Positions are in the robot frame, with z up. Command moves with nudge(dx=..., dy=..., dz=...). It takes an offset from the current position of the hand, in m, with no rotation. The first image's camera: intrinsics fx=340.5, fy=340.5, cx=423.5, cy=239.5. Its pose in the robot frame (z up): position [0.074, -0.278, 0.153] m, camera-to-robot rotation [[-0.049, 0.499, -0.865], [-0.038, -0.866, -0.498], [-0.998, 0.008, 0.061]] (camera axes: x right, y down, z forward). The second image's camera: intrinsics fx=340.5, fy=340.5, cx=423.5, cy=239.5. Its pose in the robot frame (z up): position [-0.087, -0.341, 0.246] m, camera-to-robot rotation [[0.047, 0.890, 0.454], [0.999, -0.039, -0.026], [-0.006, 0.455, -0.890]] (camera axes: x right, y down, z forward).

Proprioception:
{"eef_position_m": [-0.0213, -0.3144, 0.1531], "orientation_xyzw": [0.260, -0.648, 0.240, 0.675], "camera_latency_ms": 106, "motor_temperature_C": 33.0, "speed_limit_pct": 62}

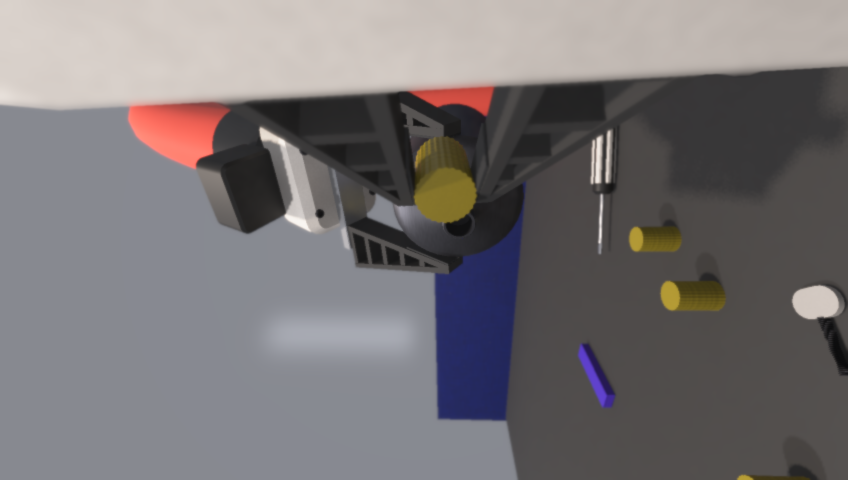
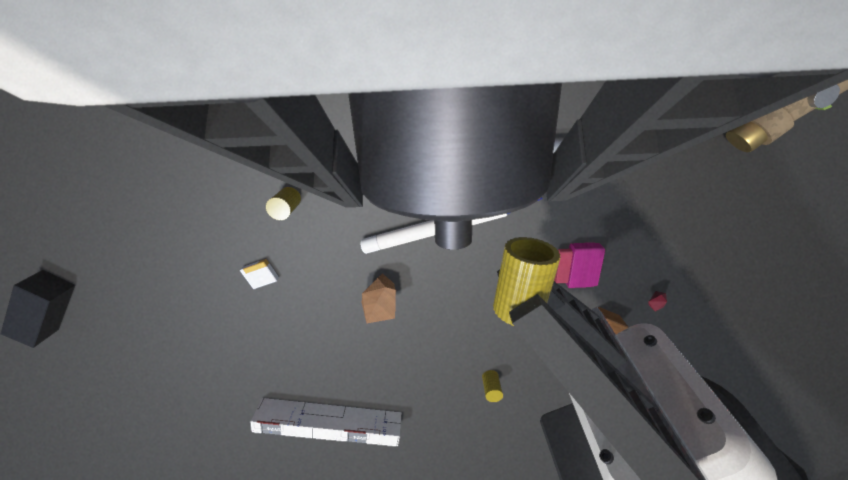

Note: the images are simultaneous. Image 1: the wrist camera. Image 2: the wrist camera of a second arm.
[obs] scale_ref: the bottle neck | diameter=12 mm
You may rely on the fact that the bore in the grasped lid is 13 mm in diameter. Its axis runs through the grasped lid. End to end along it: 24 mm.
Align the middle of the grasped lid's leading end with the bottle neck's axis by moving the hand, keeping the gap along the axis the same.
nudge(dx=0.0000, dy=-0.0237, dz=-0.0061)
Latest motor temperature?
33.0 C
